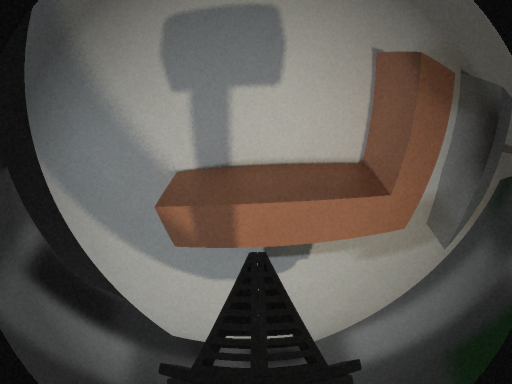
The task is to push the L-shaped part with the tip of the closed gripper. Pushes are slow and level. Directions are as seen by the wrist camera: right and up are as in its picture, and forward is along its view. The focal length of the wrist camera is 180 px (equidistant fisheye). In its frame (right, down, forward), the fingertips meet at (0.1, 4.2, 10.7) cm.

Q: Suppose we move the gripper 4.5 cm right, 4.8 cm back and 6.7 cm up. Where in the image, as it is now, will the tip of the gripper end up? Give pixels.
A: (371, 128)

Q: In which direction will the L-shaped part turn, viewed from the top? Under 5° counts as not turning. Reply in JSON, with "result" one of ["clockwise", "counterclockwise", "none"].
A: {"result": "none"}
